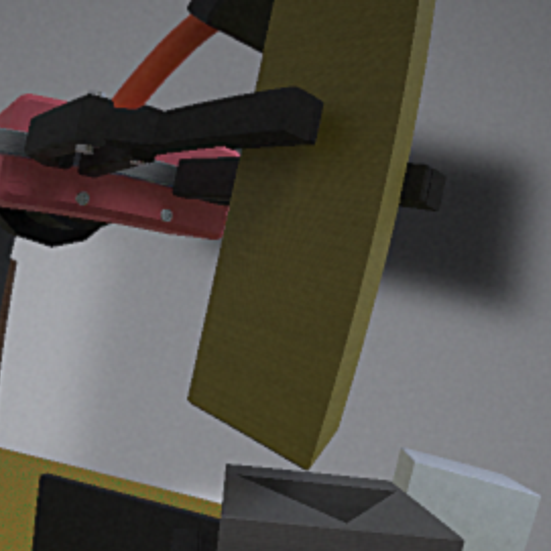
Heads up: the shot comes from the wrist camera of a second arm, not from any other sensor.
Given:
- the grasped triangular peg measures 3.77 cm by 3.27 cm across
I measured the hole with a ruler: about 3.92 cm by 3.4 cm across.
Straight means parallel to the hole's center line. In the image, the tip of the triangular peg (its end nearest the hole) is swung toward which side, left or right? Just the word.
left
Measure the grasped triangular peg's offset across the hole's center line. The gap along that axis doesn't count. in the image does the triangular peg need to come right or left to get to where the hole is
right
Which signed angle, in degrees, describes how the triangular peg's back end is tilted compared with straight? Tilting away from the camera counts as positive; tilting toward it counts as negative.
-9°
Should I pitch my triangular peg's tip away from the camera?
No.
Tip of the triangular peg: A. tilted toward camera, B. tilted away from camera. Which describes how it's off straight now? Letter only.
B
